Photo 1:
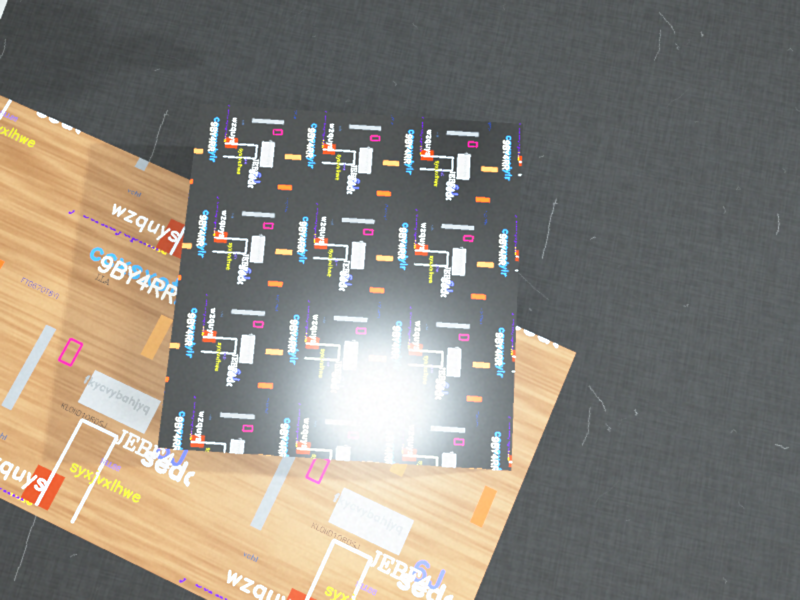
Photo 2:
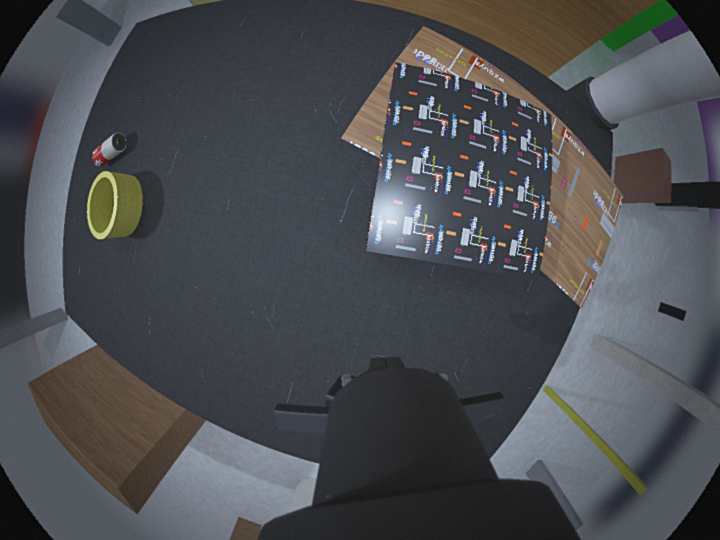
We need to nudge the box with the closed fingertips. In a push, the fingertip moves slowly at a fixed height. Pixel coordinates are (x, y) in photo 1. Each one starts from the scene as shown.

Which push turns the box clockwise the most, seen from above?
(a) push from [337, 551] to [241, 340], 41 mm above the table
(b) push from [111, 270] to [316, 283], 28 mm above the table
(a)
